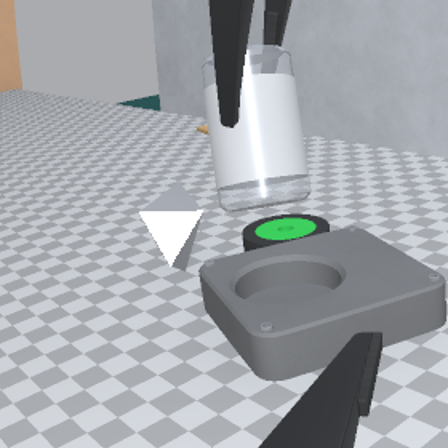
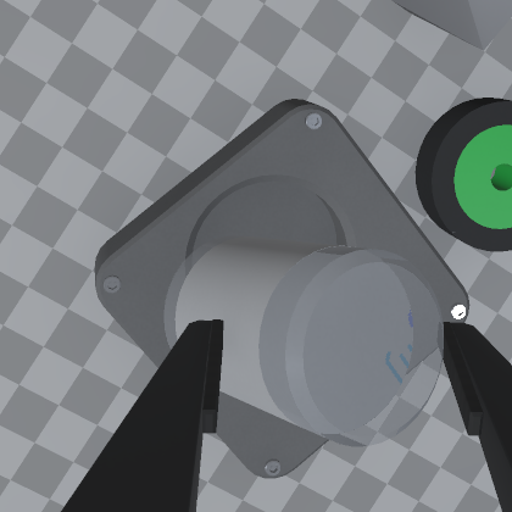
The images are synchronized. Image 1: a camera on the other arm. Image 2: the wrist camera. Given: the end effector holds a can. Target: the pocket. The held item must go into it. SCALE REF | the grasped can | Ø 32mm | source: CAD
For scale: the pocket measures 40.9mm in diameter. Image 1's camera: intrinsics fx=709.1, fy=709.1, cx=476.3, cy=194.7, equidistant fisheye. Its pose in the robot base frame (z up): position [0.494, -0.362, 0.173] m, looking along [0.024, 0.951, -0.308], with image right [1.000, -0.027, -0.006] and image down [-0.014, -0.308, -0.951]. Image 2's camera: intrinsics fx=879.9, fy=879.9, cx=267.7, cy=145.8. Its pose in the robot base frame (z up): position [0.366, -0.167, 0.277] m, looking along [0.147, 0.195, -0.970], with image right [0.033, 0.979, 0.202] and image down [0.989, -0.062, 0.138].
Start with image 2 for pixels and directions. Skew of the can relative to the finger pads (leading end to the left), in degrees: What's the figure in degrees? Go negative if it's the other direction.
29

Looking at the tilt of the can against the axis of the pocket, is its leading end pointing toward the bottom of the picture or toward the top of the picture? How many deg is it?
9 degrees down

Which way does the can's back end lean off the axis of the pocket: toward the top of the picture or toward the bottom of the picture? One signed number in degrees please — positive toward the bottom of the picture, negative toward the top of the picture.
-9

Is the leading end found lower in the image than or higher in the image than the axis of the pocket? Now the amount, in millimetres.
0 mm

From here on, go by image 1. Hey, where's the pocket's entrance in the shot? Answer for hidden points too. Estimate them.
(287, 277)

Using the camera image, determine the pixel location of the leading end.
(266, 205)

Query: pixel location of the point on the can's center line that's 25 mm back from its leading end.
(255, 133)

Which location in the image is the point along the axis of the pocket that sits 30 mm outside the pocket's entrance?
(279, 201)

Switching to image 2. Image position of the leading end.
(229, 310)

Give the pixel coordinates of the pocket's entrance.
(272, 261)

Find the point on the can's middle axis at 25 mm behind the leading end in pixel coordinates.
(290, 326)

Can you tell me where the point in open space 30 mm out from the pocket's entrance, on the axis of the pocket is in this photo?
(300, 297)

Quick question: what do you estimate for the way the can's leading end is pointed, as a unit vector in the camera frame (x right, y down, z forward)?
[-0.49, 0.04, 0.87]

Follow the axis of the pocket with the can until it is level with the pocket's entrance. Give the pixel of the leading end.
(207, 266)

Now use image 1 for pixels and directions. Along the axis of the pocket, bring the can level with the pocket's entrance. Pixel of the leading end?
(276, 296)

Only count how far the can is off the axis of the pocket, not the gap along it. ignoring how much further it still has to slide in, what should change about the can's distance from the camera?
make it farther

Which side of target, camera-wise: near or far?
Near.

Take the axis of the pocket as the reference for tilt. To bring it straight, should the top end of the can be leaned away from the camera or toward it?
Lean it 20 degrees toward the camera.

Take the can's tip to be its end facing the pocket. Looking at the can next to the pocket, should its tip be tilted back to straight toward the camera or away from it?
Its tip should be tilted back away from the camera.
